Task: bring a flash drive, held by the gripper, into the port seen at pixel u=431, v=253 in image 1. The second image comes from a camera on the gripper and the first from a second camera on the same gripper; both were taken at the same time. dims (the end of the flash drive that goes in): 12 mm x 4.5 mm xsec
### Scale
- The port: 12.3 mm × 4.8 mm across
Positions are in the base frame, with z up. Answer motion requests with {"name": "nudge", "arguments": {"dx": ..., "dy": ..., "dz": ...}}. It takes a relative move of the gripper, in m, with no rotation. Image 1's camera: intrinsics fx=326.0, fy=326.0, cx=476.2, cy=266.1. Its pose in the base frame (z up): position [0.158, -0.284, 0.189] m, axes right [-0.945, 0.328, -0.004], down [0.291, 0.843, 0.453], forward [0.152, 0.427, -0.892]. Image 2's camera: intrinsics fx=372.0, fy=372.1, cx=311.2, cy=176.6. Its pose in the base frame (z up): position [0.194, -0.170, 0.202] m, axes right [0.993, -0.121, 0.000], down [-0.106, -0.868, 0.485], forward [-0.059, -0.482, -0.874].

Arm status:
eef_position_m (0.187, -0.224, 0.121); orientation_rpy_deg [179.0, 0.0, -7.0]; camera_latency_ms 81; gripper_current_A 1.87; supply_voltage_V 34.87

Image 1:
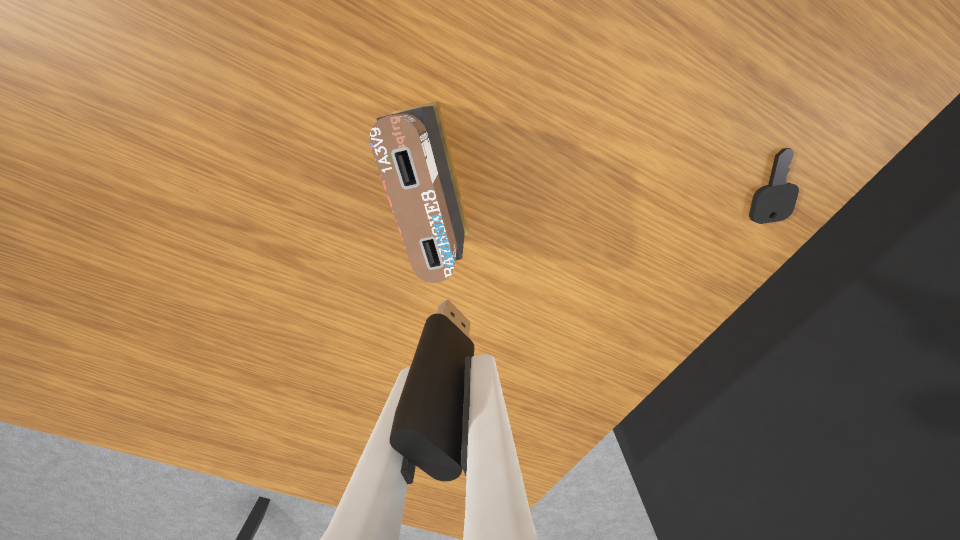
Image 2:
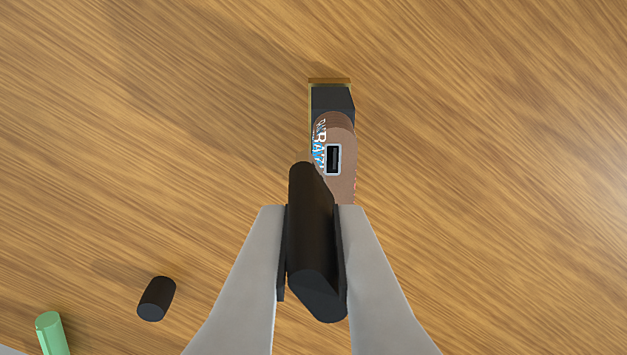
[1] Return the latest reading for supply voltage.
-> 34.87 V

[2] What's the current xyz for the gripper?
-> (0.187, -0.224, 0.121)
